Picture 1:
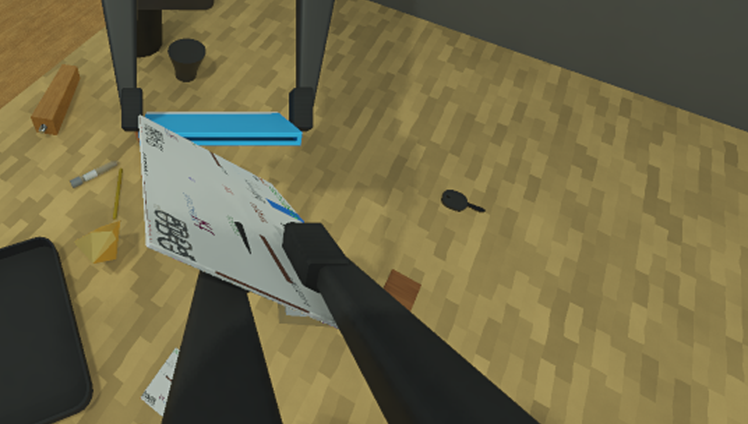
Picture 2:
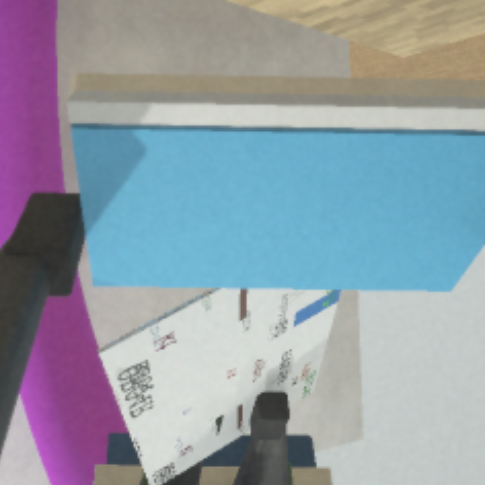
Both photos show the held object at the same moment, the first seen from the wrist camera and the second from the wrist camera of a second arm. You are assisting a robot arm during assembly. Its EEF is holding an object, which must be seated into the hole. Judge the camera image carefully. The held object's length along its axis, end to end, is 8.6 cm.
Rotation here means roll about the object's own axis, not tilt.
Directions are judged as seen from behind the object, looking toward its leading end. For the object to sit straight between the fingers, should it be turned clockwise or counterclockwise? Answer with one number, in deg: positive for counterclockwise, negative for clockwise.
29
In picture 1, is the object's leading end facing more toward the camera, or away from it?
away
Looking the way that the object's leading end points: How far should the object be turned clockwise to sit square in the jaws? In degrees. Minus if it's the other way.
-29
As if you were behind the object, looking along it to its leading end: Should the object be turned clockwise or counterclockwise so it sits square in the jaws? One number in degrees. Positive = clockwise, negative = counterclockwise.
-29
